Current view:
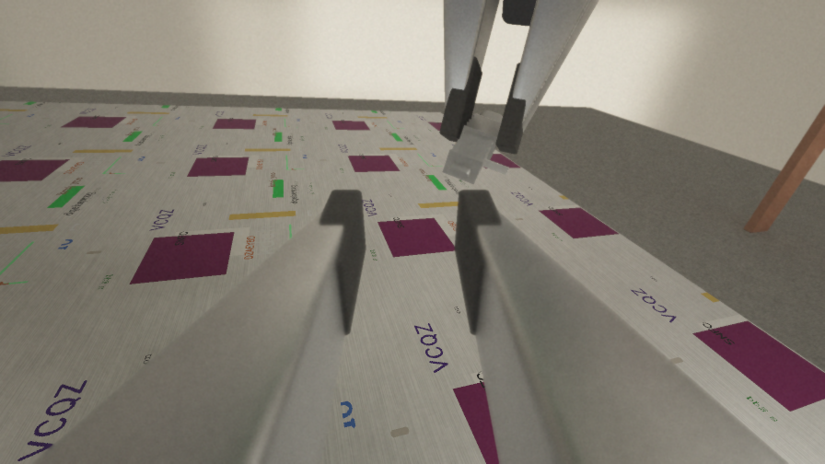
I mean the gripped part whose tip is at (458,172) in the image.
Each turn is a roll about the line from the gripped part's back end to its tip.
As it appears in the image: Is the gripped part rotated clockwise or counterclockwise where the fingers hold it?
clockwise
